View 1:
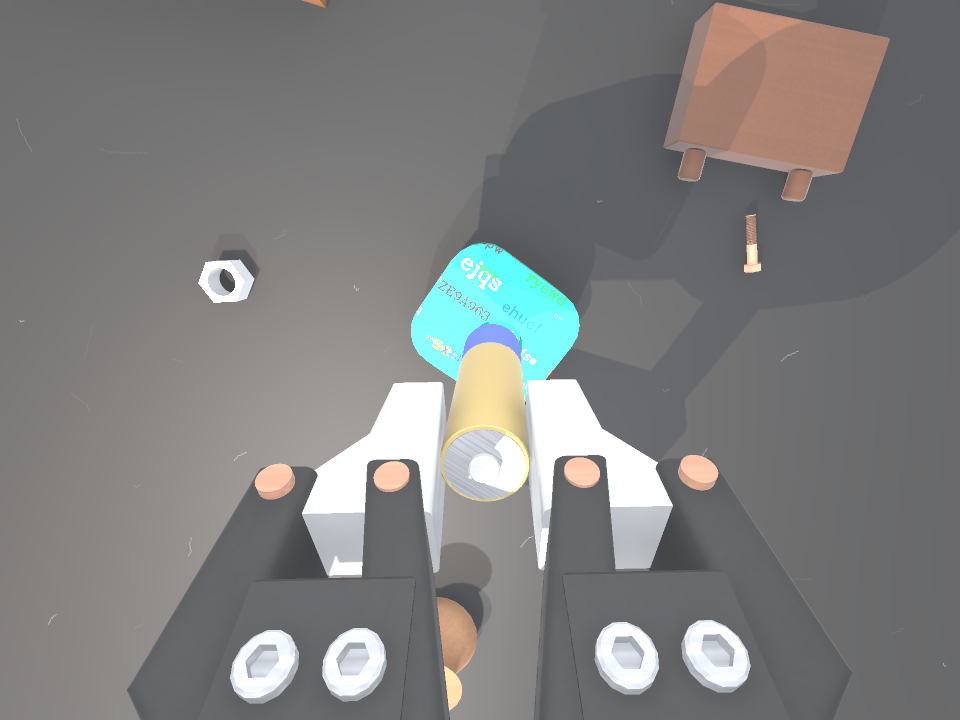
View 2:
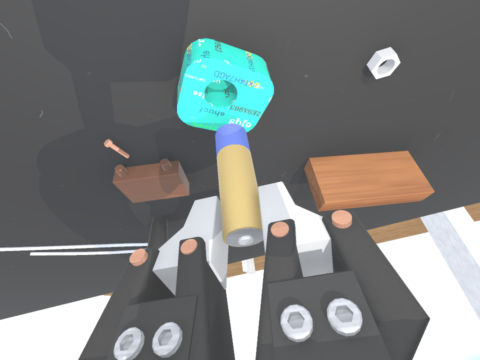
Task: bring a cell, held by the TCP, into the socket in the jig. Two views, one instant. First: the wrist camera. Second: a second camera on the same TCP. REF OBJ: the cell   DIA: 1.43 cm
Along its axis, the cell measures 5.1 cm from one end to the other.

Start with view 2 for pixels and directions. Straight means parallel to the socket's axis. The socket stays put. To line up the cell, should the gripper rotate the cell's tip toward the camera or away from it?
Rotate the tip 6.7° toward the camera.
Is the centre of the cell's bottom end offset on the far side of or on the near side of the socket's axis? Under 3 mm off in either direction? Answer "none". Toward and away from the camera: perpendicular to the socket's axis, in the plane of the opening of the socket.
Far side
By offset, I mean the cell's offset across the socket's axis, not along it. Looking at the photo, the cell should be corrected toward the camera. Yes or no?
Yes
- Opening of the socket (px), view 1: (496, 346)
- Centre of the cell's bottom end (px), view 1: (492, 350)
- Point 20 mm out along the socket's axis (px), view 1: (496, 364)
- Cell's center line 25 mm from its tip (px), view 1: (489, 393)
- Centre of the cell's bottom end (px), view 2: (230, 135)
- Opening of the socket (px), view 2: (220, 94)
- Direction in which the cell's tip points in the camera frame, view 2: [-0.13, -0.76, 0.63]
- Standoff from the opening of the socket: 23 mm
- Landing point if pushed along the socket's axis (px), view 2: (226, 101)
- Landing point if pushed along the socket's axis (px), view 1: (492, 330)
